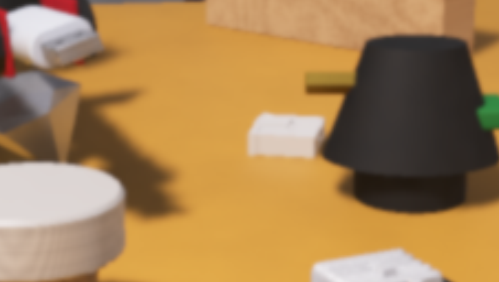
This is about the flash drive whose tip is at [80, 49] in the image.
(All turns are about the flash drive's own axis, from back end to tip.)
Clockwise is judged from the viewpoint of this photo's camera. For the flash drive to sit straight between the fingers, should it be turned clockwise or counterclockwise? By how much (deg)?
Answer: clockwise, 10°
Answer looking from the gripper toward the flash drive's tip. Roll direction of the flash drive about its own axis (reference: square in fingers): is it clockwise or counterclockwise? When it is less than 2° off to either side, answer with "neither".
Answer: clockwise
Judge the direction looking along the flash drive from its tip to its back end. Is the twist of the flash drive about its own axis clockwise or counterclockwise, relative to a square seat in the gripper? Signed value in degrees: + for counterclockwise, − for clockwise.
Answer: +10
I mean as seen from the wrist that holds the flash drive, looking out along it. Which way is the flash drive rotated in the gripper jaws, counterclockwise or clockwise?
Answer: clockwise
